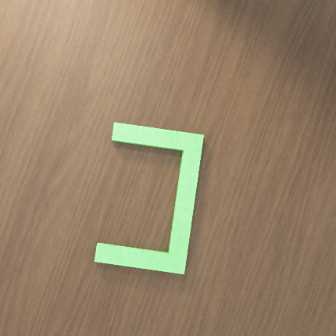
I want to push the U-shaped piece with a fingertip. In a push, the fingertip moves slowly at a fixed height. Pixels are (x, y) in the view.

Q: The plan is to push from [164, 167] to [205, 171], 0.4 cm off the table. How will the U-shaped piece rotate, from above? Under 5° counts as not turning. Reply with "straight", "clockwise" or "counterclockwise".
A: clockwise
